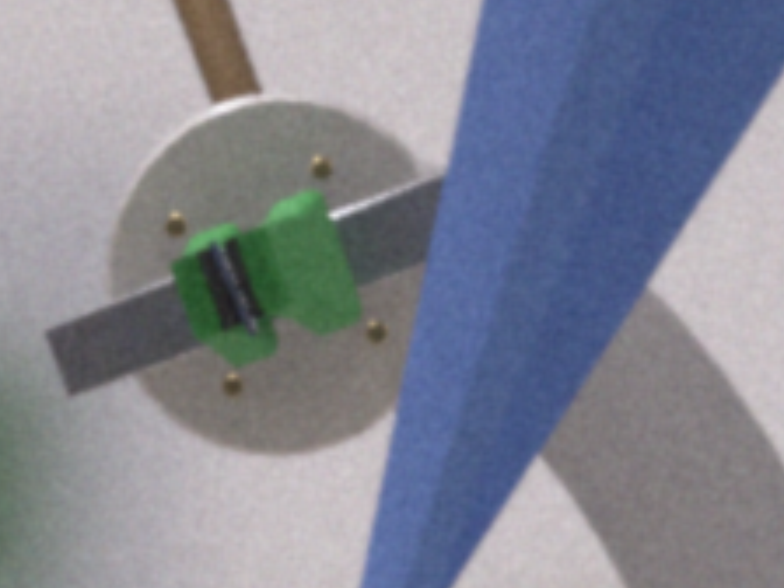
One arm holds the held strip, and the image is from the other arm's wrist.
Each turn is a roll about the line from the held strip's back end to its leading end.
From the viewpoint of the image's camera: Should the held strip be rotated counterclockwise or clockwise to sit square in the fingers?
Clockwise
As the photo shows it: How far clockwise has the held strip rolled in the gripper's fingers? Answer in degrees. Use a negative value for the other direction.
-4
